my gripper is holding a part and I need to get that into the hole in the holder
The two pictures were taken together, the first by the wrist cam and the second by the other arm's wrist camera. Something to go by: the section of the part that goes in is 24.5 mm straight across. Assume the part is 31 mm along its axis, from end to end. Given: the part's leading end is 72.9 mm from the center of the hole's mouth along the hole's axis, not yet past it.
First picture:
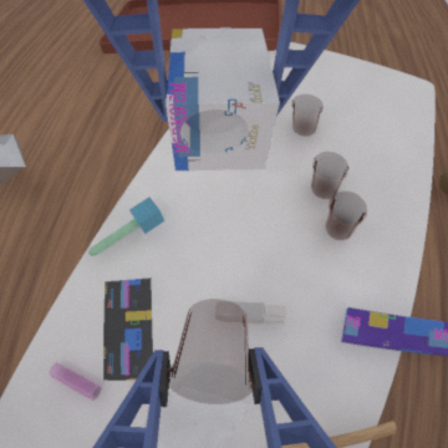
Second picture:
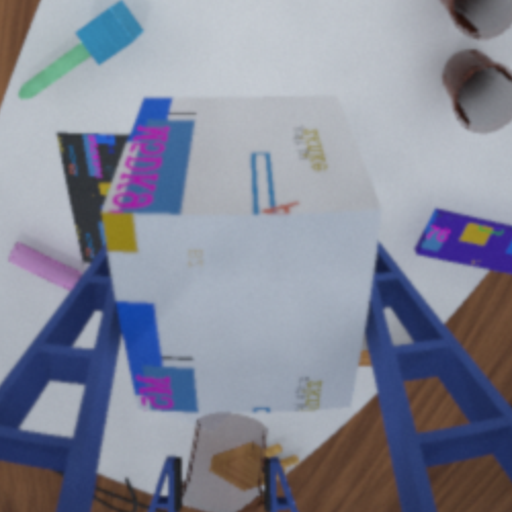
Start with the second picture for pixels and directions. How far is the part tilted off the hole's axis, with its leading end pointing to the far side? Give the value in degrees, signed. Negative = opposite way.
+31

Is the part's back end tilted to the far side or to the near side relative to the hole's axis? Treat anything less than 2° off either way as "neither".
Near side

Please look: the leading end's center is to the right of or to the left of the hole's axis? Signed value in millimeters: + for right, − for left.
-0.4

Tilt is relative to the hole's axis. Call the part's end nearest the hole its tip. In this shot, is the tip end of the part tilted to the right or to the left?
It's tilted to the right.

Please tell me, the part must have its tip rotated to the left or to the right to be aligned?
To the left.

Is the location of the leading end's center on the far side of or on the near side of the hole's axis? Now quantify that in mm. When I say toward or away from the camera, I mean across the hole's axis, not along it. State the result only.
Far side, 26.3 mm

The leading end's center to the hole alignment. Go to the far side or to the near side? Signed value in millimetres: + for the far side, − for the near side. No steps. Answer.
-26.3
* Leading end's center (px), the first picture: (217, 319)
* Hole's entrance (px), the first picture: (214, 133)
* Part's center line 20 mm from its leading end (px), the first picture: (212, 359)
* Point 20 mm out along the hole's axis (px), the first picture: (216, 171)
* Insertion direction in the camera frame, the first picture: [-0.03, -0.87, 0.50]
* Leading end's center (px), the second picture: (231, 426)
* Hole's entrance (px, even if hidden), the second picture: (230, 353)
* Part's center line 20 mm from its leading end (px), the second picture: (225, 472)
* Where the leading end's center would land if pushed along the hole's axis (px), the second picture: (226, 281)
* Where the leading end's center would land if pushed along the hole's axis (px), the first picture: (211, 168)
